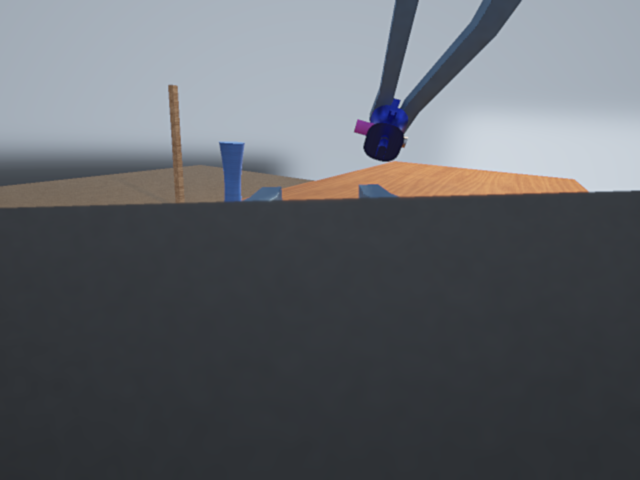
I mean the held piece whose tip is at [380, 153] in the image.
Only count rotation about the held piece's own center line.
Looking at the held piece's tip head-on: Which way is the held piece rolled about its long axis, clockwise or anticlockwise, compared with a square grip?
Anticlockwise

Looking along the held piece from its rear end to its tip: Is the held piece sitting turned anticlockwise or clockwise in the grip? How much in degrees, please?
Clockwise, 10.7°

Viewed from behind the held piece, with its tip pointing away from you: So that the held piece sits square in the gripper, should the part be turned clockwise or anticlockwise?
Anticlockwise

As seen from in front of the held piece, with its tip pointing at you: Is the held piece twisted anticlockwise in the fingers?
Yes
